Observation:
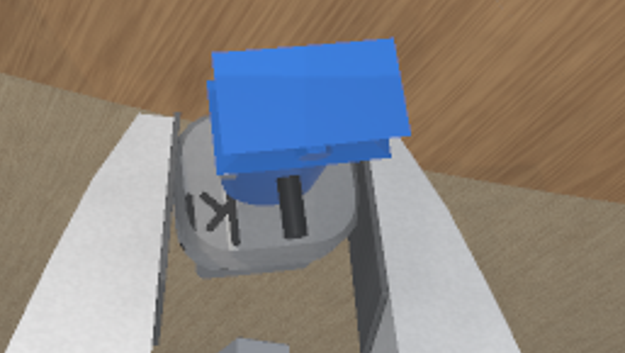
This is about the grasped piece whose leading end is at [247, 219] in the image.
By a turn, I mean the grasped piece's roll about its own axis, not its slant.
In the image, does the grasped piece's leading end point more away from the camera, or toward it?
away

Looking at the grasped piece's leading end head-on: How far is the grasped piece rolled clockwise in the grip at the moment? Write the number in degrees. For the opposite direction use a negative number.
11

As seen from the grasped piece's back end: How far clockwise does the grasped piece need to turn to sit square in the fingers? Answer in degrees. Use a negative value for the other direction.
11
